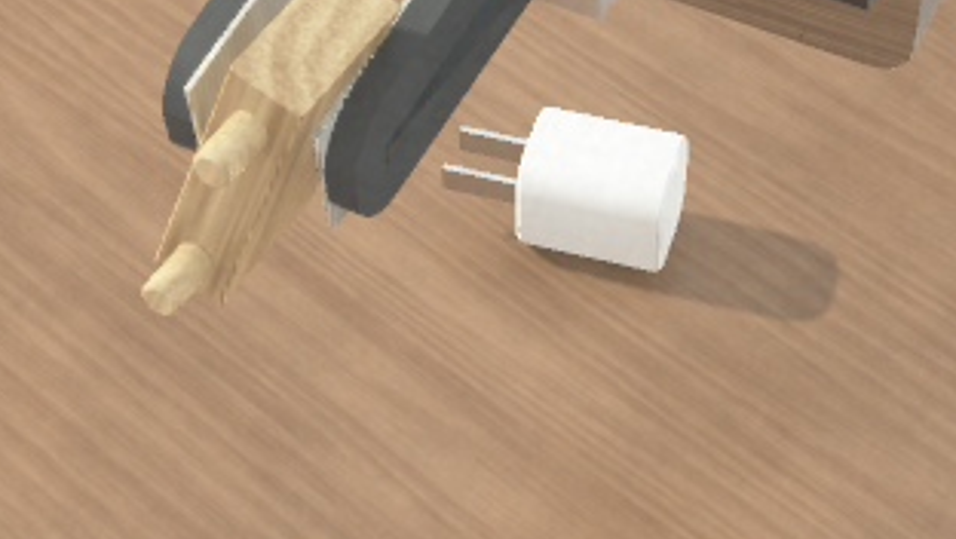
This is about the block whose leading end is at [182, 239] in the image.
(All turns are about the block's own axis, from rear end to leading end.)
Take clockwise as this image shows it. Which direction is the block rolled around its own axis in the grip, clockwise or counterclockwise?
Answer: Clockwise
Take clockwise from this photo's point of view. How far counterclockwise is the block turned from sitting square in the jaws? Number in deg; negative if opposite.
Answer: -20
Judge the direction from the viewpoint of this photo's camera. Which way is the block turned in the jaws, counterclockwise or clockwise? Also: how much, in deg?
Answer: 20° clockwise
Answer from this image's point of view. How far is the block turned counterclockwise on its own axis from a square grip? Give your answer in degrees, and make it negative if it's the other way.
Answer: -20
